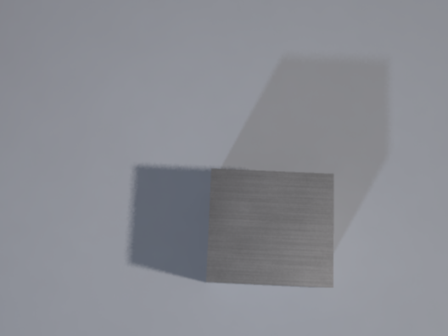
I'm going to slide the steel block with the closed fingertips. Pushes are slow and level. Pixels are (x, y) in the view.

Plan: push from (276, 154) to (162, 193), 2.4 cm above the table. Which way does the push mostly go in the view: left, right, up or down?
left

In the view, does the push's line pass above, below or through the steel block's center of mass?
Above it

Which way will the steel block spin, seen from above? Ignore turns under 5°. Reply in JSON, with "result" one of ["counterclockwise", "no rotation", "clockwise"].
{"result": "counterclockwise"}
